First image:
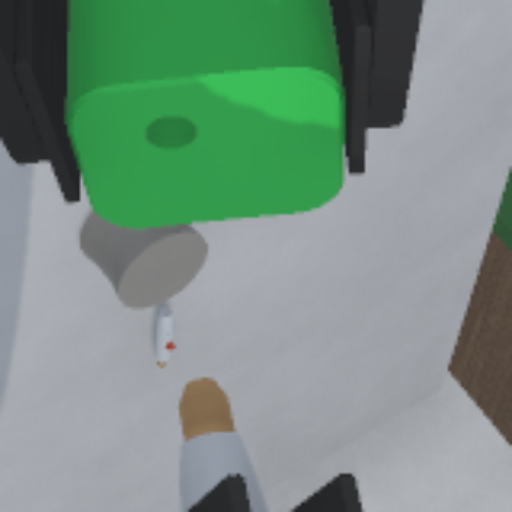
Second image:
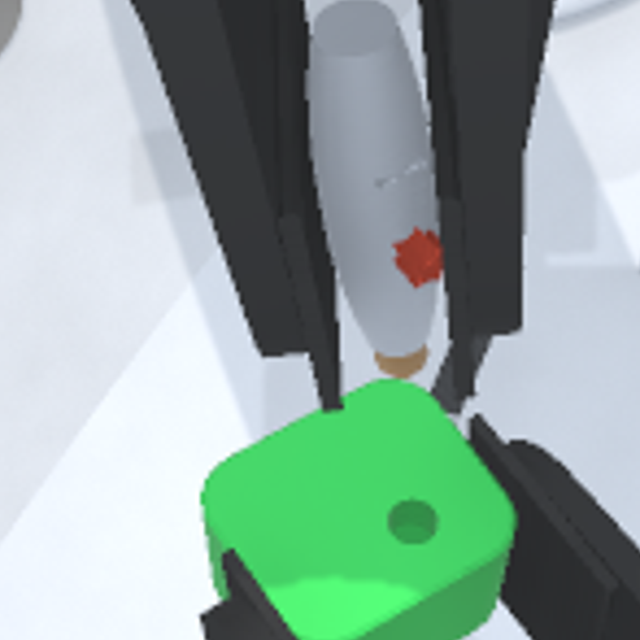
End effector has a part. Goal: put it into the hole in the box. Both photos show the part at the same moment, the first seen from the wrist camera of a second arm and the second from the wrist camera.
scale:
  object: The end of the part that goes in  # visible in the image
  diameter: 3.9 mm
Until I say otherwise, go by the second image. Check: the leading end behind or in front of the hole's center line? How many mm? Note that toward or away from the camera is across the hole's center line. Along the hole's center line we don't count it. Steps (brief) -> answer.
The second image: leading end at (402, 365), hole at (412, 521)
The first image: leading end at (200, 384), hole at (171, 132)
Let g be the gap along the axis, d the offset away from the second image's camera, and s the offset to the right in the second image
s ≈ -2.1 mm
In the second image it looks 11.3 mm out along the axis: 0.45 g + 0.89 d + 0.01 s = 11.3
In the first image it looks 19.1 mm out along the axis: 0.77 g + 0.53 d - 0.35 s = 19.1
Solving: g = 23.2 mm, d = 1.0 mm
Final answer: 1.0 mm behind
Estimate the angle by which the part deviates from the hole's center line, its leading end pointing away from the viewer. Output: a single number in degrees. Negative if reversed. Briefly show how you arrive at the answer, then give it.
If it were straight, the part would be seen about 33° from end-on
It's seen about 32° from end-on
Its rear end leans 33 - 32 = 1° toward the viewer, so its leading end points away from the viewer
Final answer: 1
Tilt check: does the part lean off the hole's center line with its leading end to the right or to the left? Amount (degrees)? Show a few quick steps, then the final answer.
Leading end at (402, 365)
30 mm back along its center line: (363, 93)
If it were straight, that would be at (429, 91)
The difference has a component of 64.9 px to the left
At about 17.68 px/mm, that's 64.9 / 17.68 = 3.7 mm
Its rear end leans asin(3.7 / 30) = 7° that way, so its leading end points to the right
Final answer: 7° right
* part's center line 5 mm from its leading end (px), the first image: (211, 445)
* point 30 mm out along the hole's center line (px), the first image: (188, 457)
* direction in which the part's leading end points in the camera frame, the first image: [-0.18, -0.94, 0.30]
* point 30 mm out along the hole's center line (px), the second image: (436, 327)
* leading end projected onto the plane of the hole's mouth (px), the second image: (389, 510)
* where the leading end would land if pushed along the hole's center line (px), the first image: (186, 145)
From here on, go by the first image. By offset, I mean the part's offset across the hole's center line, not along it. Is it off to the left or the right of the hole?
right
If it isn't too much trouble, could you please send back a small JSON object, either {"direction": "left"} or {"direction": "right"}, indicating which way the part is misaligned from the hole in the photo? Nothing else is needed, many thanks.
{"direction": "right"}
